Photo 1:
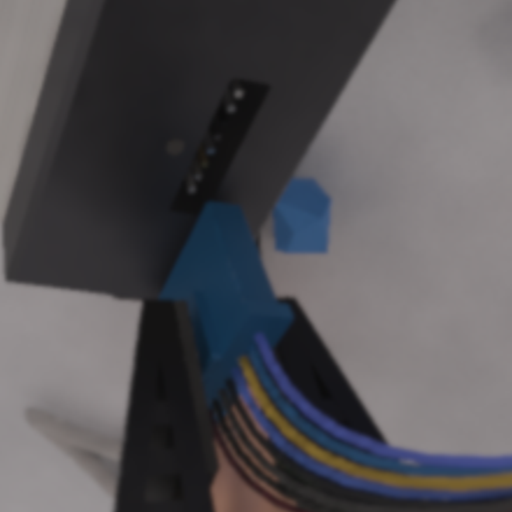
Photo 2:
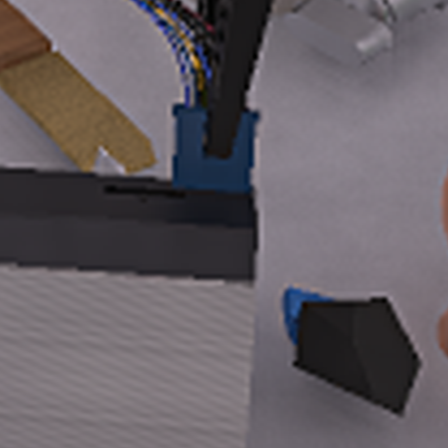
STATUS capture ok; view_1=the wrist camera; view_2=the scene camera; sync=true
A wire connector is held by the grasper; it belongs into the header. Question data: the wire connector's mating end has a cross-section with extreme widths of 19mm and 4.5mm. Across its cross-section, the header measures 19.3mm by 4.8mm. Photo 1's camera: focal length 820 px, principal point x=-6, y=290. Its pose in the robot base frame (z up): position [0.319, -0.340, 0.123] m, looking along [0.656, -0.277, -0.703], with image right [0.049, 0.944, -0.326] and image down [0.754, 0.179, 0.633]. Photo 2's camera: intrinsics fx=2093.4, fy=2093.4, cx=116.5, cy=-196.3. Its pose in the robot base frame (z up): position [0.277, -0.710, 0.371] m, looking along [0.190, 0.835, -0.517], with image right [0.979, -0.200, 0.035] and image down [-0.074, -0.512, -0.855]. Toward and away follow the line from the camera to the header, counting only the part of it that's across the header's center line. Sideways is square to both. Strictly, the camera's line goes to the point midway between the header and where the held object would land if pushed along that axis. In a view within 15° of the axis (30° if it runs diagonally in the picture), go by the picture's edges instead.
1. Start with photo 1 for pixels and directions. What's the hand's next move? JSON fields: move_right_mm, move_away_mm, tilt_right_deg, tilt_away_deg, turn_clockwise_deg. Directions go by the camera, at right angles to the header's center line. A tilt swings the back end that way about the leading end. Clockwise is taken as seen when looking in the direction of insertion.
{"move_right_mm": 6.1, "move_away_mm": -14.8, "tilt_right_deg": -1, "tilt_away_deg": -1, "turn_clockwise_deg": 0}
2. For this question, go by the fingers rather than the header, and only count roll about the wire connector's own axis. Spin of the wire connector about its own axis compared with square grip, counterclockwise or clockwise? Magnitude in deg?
13° clockwise
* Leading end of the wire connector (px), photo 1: x=195, y=257
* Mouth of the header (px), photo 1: x=216, y=152
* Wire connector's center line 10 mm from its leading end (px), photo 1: x=213, y=314
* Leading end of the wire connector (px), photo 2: x=211, y=187
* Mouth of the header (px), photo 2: x=144, y=191
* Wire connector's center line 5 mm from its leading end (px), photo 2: x=212, y=167
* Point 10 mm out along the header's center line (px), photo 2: x=147, y=151
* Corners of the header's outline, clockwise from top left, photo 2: x=104, y=185, x=185, y=191, x=185, y=198, x=103, y=192
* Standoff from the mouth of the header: 1.0 mm
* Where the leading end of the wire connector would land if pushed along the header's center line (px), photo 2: x=211, y=191
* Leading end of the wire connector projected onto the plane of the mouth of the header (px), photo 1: x=193, y=251
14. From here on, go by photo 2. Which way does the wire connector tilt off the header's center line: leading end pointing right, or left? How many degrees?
0°
